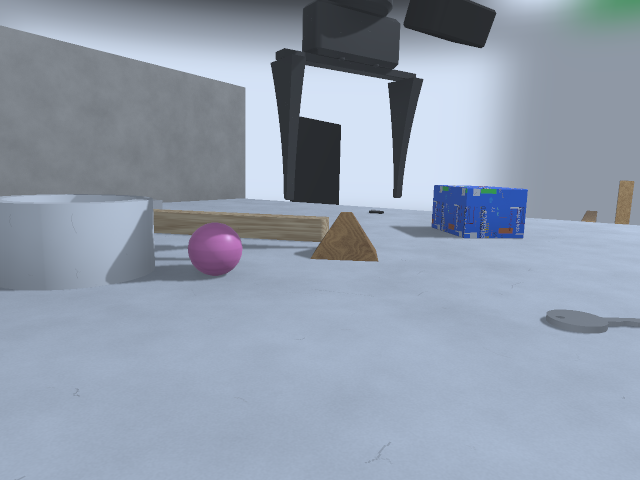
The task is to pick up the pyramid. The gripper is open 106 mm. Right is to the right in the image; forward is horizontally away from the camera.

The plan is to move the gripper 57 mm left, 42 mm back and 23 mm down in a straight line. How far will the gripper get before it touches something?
About 49 mm
